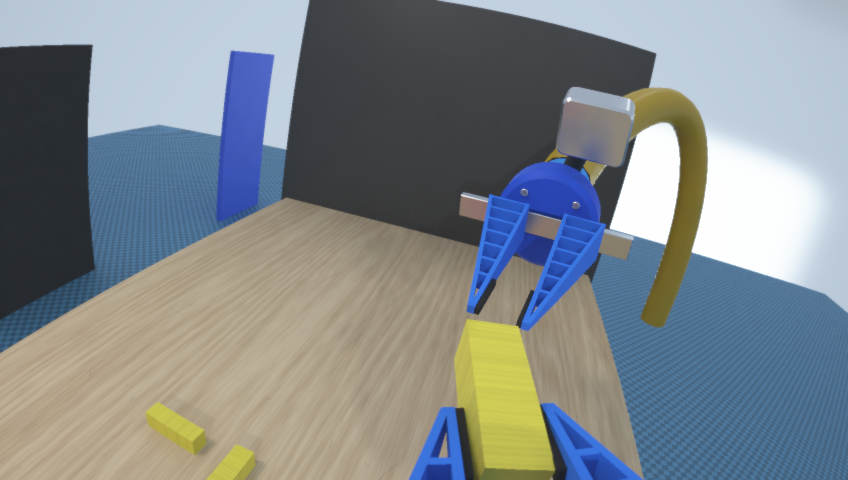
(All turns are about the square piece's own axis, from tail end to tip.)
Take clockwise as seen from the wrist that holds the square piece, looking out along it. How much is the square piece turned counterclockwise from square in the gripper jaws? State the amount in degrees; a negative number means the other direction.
-11

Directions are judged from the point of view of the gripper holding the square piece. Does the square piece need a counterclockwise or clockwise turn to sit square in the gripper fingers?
Counterclockwise

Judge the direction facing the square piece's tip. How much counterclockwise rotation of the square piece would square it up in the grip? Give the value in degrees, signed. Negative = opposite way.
-11

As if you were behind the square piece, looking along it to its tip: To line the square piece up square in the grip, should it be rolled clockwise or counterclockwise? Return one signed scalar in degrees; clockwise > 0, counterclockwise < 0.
-11

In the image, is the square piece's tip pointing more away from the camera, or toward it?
Away
